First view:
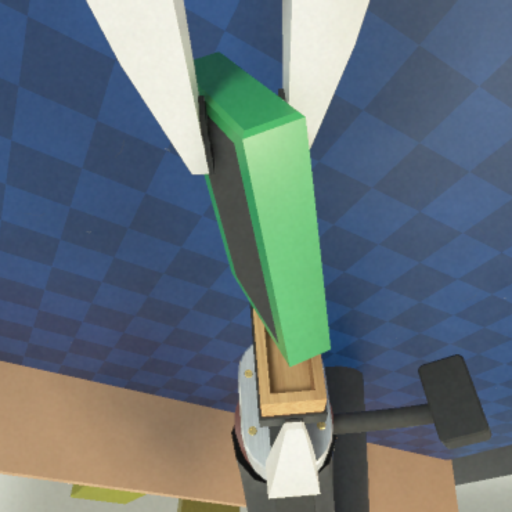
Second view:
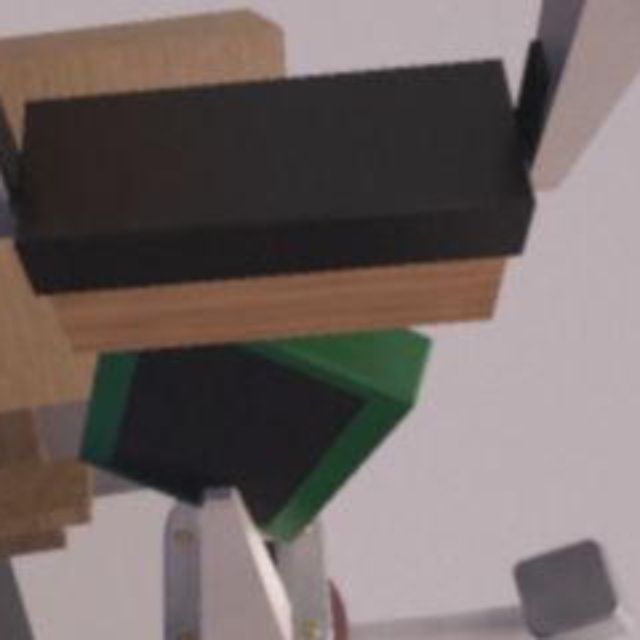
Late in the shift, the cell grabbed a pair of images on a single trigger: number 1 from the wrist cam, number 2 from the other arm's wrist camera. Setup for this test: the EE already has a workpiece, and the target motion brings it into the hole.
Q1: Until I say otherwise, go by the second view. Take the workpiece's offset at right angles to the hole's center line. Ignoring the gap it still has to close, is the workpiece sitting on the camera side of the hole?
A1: No
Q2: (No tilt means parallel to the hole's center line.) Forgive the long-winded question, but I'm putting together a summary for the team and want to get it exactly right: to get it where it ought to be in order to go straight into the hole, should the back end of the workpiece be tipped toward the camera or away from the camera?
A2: Toward
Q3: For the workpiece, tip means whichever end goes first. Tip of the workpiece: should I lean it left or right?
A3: Left.
